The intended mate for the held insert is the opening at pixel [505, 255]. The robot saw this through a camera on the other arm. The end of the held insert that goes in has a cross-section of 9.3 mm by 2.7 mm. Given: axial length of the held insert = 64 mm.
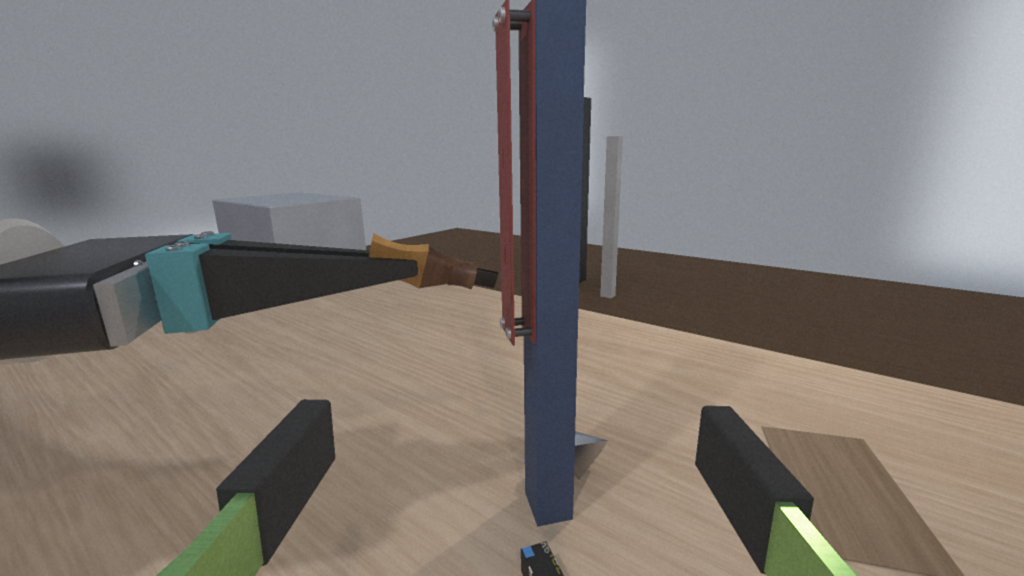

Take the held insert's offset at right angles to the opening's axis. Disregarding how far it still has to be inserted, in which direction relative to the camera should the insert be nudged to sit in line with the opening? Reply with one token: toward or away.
away
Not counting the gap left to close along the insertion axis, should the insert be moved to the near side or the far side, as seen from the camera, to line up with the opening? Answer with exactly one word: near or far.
far
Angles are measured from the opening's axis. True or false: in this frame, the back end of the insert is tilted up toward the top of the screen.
True
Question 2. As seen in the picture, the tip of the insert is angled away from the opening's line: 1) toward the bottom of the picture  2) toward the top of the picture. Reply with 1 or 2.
1
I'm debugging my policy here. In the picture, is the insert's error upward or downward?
Downward
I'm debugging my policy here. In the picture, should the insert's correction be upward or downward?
Upward
